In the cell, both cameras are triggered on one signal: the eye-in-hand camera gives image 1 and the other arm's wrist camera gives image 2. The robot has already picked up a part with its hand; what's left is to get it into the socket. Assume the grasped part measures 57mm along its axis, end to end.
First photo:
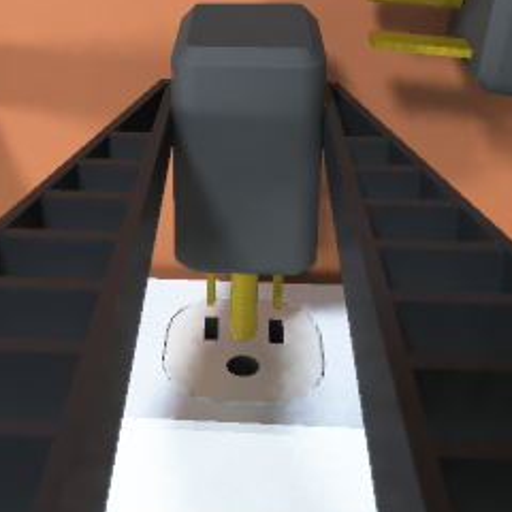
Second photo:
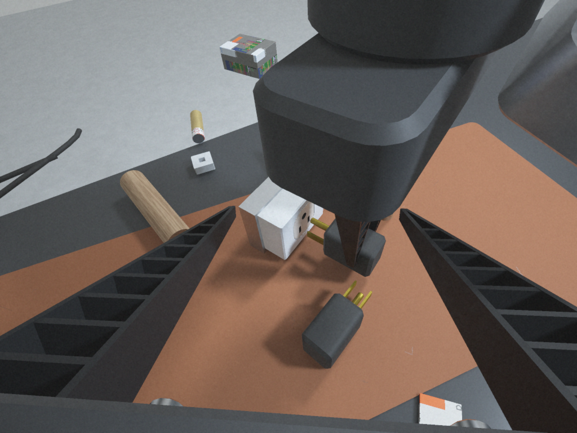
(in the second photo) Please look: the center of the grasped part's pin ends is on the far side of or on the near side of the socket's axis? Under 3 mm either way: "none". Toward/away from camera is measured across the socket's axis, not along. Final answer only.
none
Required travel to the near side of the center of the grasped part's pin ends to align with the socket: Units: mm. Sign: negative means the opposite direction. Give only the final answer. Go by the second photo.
+0.1
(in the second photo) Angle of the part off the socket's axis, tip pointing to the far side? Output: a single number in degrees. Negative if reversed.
0
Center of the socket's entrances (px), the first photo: (243, 346)
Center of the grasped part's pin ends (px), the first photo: (243, 314)
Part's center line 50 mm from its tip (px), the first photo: (248, 63)
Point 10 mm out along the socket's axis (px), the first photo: (244, 301)
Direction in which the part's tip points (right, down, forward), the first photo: [0.02, 0.93, 0.37]
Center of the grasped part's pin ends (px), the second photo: (311, 224)
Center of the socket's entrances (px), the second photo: (304, 220)
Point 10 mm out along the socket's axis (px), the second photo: (314, 225)
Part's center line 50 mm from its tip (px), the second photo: (368, 254)
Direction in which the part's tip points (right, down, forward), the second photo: [-0.81, -0.43, 0.40]
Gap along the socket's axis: 7.0 mm
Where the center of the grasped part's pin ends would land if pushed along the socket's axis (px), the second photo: (304, 220)
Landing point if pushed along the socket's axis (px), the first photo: (243, 345)
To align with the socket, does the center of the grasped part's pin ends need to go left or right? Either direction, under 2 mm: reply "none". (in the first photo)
none
